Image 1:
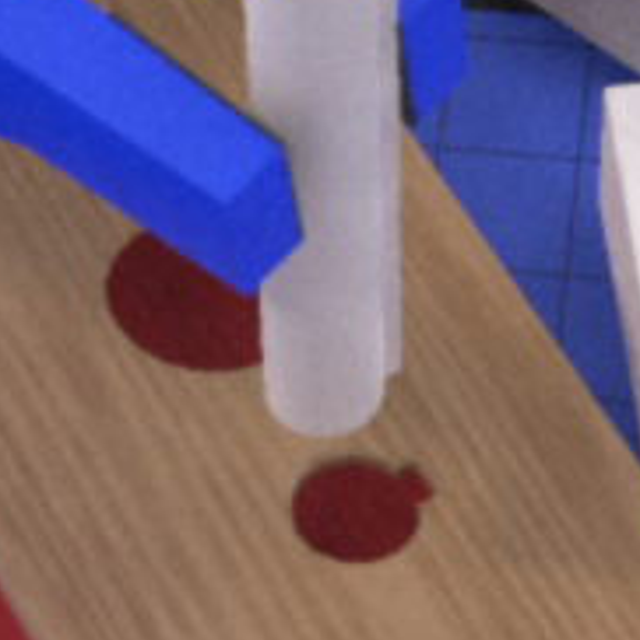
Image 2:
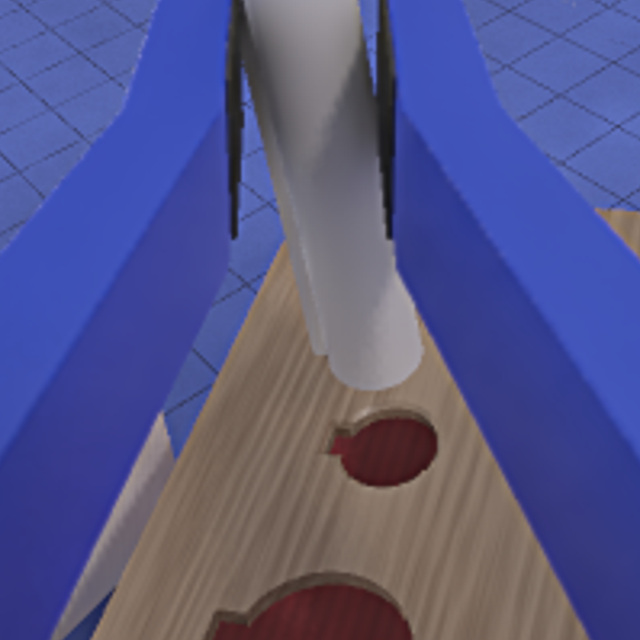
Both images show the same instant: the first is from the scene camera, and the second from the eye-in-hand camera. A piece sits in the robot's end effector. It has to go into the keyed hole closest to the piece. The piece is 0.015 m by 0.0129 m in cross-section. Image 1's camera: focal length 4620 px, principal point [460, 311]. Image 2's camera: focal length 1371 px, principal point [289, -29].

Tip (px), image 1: [324, 388]
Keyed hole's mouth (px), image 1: [356, 505]
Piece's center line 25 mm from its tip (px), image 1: [319, 254]
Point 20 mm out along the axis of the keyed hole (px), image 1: [366, 405]
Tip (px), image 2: [375, 353]
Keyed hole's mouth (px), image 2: [387, 443]
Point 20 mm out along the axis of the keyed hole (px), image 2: [359, 343]
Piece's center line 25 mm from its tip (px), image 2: [346, 216]
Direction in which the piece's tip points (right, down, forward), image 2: [0.18, 0.84, 0.50]
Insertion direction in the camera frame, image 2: [0.23, 0.86, 0.46]
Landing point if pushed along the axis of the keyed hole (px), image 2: [405, 463]
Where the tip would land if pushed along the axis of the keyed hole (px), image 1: [314, 496]
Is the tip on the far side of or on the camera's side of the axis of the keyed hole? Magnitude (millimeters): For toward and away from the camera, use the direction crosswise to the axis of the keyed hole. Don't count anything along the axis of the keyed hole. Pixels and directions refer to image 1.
1 mm to the far side
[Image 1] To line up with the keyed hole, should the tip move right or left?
Right
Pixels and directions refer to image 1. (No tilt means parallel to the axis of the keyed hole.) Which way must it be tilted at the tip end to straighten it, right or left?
left
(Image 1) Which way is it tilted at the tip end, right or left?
right
